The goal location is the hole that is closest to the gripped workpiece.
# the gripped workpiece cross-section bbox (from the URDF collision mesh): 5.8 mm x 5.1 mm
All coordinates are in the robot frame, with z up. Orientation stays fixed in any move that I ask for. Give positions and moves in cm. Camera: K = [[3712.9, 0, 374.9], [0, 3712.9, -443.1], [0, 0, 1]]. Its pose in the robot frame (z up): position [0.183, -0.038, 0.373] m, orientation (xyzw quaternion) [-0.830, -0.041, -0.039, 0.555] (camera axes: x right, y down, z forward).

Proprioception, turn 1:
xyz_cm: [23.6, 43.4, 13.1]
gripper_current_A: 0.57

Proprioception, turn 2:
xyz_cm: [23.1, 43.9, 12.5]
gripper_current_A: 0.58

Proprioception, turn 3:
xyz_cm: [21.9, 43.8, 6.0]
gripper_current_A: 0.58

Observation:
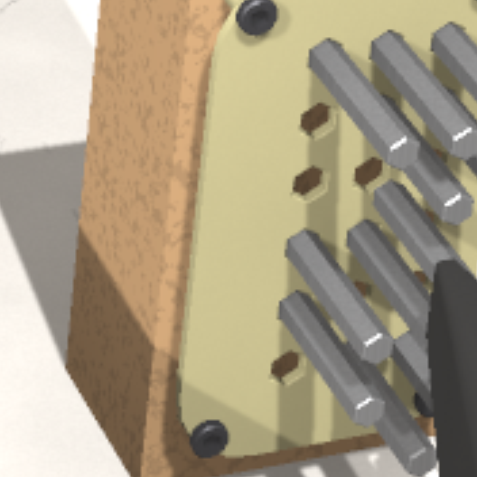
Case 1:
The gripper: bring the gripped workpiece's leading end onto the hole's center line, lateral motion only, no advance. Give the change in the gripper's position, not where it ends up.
[0.0, 0.0, 0.0]
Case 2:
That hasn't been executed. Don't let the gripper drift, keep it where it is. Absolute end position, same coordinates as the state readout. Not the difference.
[21.9, 43.8, 6.0]
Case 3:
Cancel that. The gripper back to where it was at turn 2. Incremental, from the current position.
[1.2, 0.1, 6.5]
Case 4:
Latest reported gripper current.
0.58 A
